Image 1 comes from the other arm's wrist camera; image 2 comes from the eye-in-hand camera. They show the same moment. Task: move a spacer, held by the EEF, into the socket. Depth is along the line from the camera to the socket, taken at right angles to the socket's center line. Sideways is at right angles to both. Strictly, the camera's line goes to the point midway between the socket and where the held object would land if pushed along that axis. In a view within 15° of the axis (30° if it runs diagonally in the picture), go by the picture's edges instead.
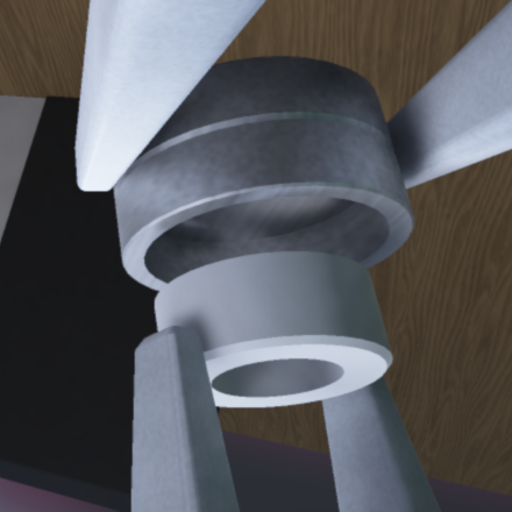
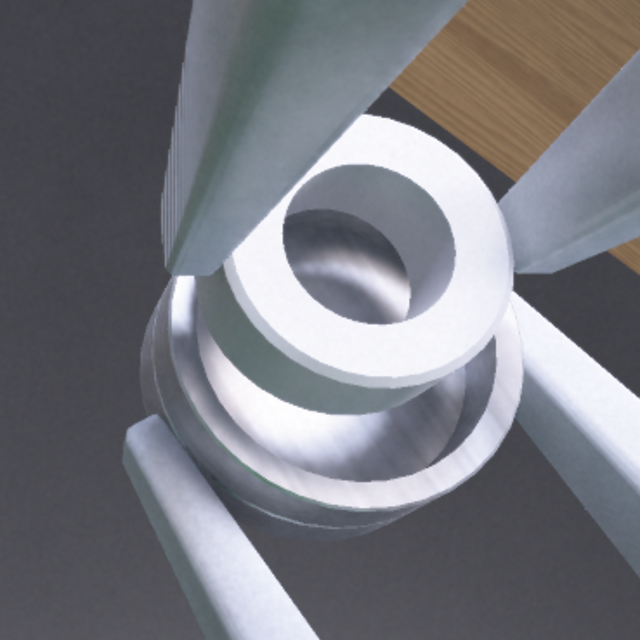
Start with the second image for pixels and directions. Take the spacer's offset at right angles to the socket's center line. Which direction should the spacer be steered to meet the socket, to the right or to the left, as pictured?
It should be steered to the right.
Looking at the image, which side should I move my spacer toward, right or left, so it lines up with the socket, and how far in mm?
Right, 3 mm
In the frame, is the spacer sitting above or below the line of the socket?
Above
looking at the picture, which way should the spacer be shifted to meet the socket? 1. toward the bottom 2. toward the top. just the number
1
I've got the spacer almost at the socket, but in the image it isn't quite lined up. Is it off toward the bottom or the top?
top
